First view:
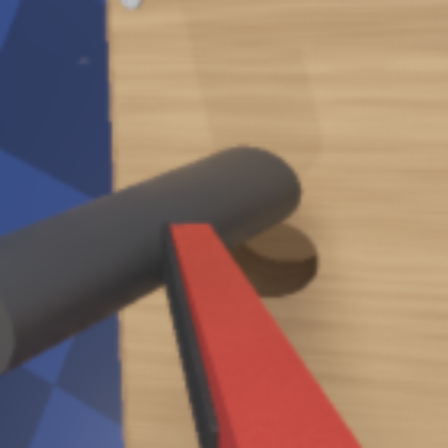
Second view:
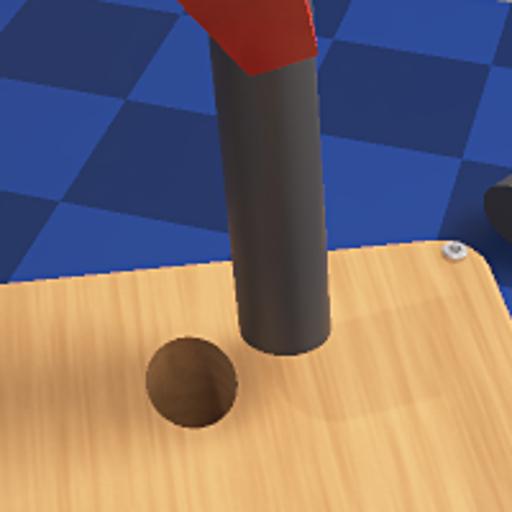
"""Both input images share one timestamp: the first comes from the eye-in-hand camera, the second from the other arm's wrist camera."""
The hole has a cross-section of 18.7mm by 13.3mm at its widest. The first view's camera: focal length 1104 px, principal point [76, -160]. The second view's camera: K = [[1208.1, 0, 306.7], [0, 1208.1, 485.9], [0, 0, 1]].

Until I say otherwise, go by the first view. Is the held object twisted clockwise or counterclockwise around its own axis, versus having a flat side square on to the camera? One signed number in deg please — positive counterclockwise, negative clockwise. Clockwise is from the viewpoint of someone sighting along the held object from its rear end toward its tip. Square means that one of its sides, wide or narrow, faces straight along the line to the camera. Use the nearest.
-25
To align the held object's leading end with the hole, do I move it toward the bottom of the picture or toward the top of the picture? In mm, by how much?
Down, 14 mm
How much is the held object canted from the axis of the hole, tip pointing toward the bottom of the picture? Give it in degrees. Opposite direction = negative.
-3
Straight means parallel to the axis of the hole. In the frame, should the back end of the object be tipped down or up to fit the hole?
up
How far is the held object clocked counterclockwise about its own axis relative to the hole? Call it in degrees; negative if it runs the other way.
0
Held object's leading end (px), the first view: [250, 185]
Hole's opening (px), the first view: [264, 257]
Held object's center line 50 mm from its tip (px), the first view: [77, 266]
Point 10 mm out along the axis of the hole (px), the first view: [254, 273]
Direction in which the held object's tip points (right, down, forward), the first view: [0.58, 0.05, 0.82]
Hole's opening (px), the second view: [191, 381]
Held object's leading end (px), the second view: [284, 325]
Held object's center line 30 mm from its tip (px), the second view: [267, 114]
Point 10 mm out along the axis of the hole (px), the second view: [187, 330]
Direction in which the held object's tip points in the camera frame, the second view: [0.06, 0.82, 0.56]
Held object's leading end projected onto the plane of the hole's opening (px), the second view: [284, 370]
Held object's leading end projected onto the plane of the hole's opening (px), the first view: [259, 176]
